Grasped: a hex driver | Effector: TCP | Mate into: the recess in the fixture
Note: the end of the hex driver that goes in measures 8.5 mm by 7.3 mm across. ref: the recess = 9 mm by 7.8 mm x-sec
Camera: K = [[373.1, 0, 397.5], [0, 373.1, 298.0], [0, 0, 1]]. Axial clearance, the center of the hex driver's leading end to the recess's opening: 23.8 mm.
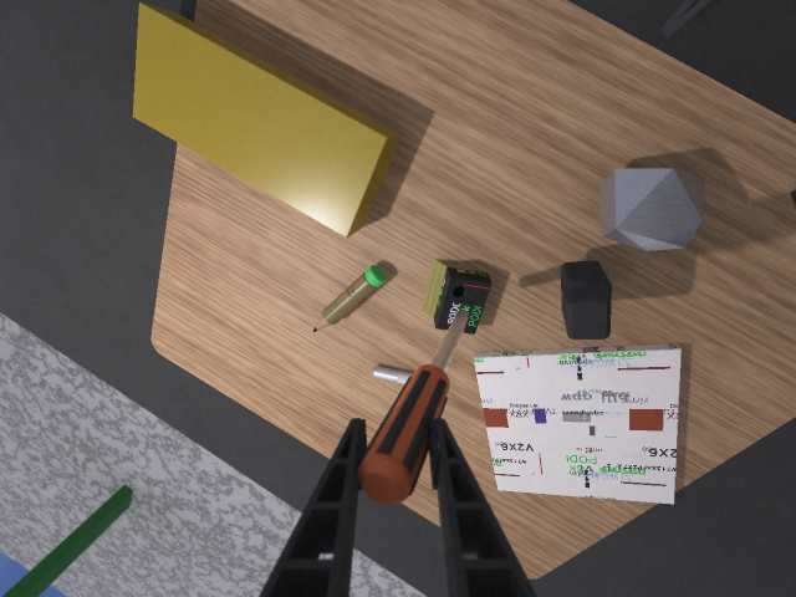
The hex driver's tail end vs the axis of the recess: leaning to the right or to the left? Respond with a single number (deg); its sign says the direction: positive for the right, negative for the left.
-14.6
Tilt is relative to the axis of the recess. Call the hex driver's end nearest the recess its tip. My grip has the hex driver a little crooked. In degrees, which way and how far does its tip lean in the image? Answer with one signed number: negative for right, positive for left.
-14.6°
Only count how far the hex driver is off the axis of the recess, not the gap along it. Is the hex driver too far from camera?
Yes
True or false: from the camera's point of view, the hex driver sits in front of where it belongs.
False
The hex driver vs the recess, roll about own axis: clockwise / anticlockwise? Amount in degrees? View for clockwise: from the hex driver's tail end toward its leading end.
Can't tell exactly from this view: somewhere between 3.0 deg anticlockwise and 32.0 deg anticlockwise. I'd look again from closer, or from another side.
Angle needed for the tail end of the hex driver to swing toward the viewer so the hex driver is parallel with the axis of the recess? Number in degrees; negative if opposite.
-15.2
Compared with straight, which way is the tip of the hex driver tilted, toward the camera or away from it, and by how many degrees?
Away from the camera, 15.2°
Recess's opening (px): (459, 292)
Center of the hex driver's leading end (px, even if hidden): (462, 314)
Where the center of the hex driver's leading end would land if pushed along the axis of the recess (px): (457, 297)
